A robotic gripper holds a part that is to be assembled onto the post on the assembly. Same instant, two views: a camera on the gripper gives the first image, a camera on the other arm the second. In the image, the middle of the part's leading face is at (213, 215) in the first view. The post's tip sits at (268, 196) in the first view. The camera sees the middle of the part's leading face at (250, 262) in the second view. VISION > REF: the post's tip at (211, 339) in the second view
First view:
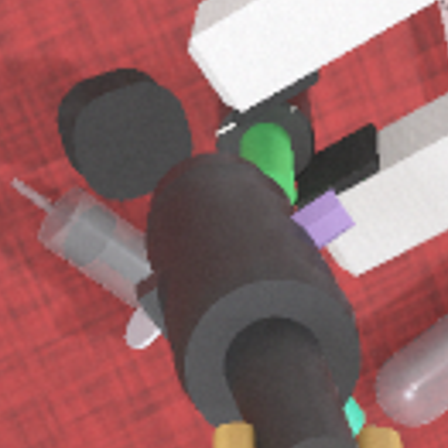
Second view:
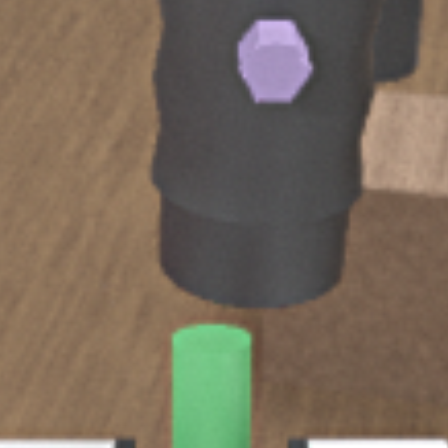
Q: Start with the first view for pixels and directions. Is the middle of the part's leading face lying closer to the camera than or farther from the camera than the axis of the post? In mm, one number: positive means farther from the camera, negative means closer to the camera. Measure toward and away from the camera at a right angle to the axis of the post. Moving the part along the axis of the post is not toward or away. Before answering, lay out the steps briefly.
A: The first view: leading end at (213, 215), post at (268, 196)
The second view: leading end at (250, 262), post at (211, 339)
Let g be the gap along the axis, d the offset away from the first view's camera, and s the offset to the right in the first view
s ≈ -8.1 mm
In the first view it looks 2.4 mm out along the axis: 0.42 g + 0.91 d + 0.04 s = 2.4
In the second view it looks 8.0 mm out along the axis: 0.93 g + 0.2 d - 0.31 s = 8.0
Solving: g = 5.8 mm, d = 0.3 mm
So: 0.3
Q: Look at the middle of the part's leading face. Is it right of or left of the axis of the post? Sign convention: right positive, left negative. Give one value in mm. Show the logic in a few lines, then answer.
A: Leading end at (213, 215), post at (268, 196)
Gap along the axis ≈ 5.8 mm
Pushed straight on, it lands at (214, 198)
Its miss has a component of 54.1 px left
Scale that way ≈ 6.71 px/mm
Offset = 54.1 / 6.71 = 8.1 mm
So: -8.1
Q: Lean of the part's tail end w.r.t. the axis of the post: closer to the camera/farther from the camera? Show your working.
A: If it were straight, the part would be seen about 26° from end-on
It's seen about 19° from end-on
Its tail end leans 26 - 19 = 7° closer to the camera, so its leading end points farther from the camera
So: Closer
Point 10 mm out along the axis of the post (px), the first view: (269, 225)
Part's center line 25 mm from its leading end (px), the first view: (236, 272)
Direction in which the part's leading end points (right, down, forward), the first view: [-0.11, -0.30, 0.95]
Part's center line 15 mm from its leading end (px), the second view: (260, 130)
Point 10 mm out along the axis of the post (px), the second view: (211, 244)
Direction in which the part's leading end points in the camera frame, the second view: [-0.05, 0.88, 0.47]
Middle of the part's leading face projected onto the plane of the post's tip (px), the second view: (250, 314)
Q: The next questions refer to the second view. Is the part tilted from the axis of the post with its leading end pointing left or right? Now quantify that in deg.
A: 3° left
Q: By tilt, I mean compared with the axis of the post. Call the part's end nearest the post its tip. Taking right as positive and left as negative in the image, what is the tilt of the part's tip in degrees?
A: -3°
